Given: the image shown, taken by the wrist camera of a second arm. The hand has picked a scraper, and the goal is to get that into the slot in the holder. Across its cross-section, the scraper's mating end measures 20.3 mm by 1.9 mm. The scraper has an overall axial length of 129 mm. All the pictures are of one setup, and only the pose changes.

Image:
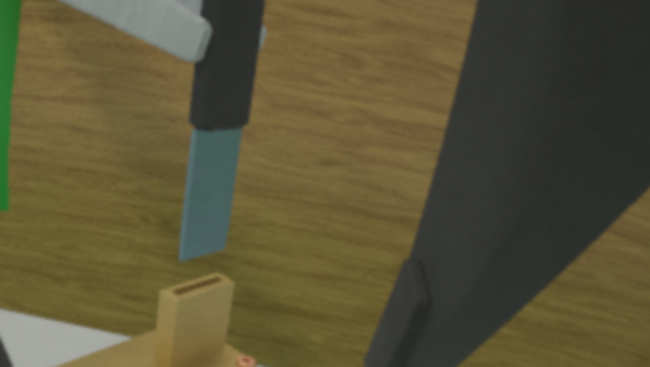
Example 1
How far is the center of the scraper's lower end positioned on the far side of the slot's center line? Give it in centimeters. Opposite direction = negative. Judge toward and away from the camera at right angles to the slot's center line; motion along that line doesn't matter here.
0.00
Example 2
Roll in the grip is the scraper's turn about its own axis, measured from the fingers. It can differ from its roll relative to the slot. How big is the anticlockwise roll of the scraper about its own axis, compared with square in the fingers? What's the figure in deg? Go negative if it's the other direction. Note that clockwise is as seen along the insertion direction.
0
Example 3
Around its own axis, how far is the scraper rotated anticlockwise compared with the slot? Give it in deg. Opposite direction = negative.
0
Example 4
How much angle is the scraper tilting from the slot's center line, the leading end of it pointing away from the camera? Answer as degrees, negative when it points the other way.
0
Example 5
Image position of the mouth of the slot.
[198, 285]
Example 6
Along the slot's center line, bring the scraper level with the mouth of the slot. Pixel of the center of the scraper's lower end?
[198, 285]

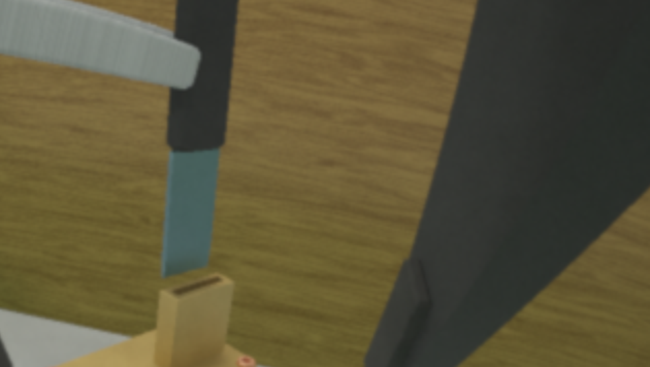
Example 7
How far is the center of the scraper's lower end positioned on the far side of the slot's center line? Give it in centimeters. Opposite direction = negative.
+0.50
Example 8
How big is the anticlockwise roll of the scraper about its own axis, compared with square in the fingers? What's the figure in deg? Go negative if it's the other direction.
-30
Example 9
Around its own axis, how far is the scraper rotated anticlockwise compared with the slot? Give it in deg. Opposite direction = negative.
-2
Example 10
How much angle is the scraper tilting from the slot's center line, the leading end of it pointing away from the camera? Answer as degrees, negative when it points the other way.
-2
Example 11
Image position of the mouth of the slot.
[198, 285]
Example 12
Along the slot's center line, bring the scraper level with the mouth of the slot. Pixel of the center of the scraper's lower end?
[184, 277]

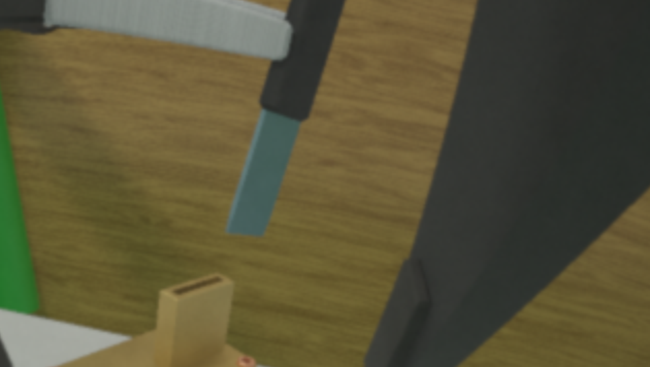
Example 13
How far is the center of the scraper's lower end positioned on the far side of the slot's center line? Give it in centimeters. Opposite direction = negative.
+1.32
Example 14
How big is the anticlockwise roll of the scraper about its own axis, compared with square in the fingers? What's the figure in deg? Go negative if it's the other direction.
-6
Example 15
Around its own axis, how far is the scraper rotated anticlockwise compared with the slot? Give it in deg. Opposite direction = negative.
0
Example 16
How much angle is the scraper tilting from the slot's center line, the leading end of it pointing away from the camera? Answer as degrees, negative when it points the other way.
-11
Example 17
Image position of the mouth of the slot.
[198, 285]
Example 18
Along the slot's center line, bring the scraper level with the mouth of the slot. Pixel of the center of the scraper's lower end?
[238, 275]

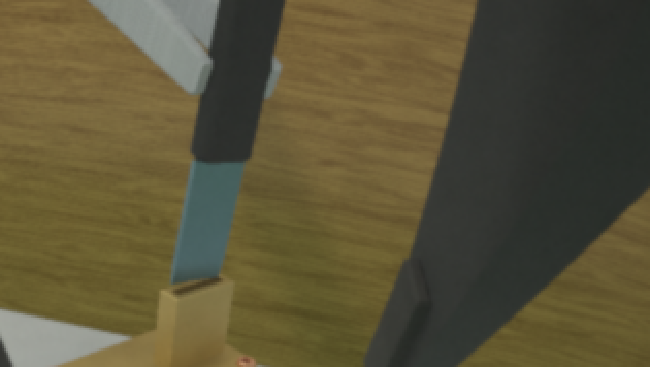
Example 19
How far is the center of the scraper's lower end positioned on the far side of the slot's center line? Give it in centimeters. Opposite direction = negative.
+0.20
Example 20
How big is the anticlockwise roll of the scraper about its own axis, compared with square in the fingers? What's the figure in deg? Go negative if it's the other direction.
+9
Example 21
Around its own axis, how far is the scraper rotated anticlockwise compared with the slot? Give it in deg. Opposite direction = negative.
-7
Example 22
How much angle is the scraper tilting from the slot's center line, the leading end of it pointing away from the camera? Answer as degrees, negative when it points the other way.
+1
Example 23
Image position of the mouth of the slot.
[198, 285]
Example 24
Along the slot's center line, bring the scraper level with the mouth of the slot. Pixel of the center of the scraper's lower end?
[194, 282]

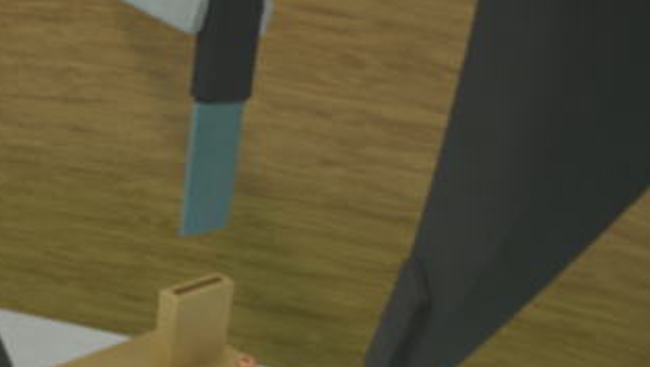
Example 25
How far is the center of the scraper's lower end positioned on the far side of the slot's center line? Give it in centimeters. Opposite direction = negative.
-0.02
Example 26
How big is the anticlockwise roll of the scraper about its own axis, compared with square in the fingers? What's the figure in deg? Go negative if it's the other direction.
+9
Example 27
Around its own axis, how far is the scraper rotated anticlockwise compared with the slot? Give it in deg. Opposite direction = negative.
0
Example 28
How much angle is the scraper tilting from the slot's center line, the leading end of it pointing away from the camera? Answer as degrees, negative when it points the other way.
0
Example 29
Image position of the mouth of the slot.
[198, 285]
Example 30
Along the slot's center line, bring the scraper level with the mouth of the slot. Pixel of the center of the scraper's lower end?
[197, 285]
